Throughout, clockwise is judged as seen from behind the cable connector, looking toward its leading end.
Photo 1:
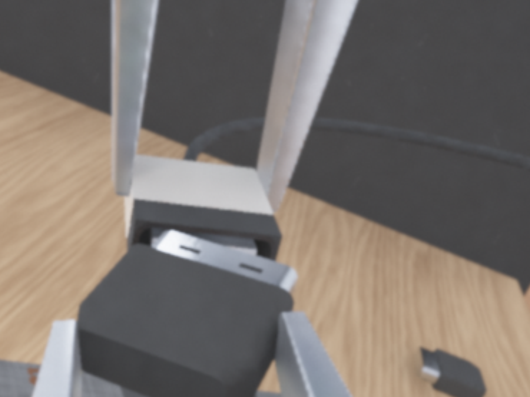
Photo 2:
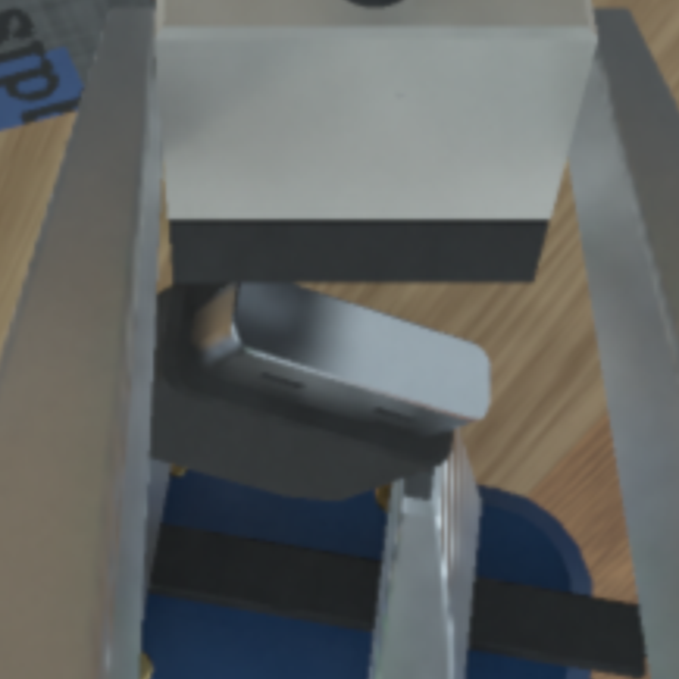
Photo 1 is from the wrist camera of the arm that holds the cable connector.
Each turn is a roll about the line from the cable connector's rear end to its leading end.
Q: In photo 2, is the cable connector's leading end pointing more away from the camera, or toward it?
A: toward

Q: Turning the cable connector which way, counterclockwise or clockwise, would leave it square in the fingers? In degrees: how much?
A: counterclockwise, 3°

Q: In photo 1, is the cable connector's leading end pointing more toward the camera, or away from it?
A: away
